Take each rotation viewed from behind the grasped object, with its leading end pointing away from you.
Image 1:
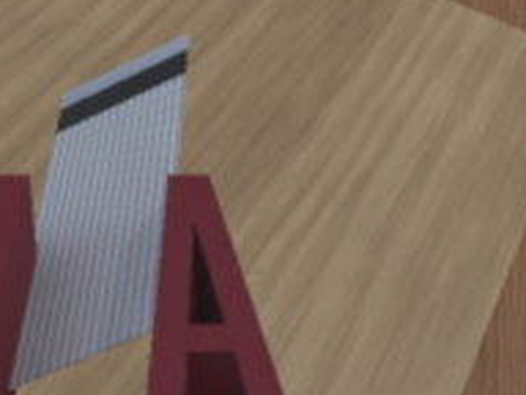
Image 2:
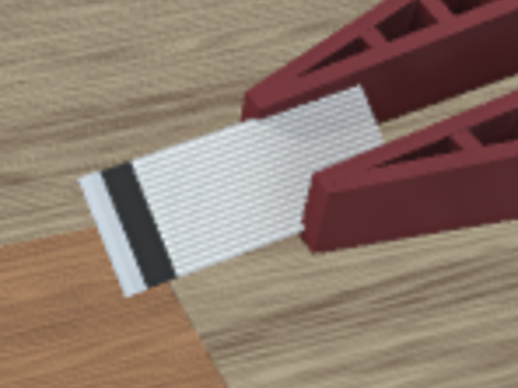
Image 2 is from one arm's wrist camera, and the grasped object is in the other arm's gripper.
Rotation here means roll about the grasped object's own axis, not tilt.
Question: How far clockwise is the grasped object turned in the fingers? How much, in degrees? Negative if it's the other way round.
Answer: -29.5
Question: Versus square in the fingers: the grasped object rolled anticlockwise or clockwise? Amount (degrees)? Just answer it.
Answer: Anticlockwise, 29.5°
